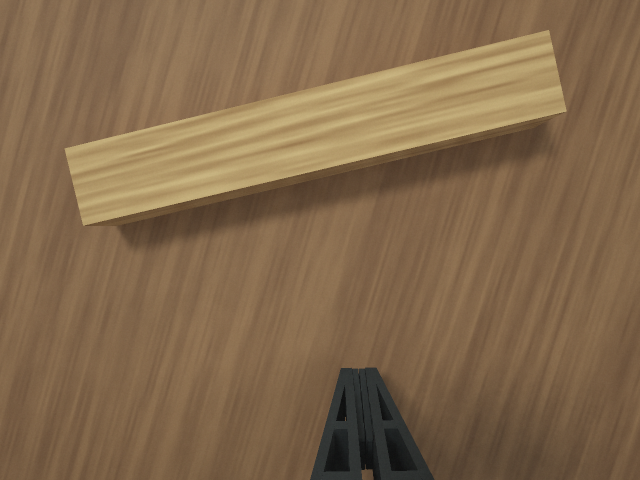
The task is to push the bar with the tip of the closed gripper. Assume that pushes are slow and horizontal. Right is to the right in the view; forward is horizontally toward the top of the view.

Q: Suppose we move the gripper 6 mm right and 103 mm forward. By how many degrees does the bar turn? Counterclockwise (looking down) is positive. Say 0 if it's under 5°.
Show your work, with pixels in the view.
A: The push goes from (358, 381) to (380, 42).
In the view, it goes mostly up.
The center of mass is at (311, 137).
The push's line passes right of the center of mass.
Pushing up, right of the center of mass, turns it counterclockwise.
Answer: 29
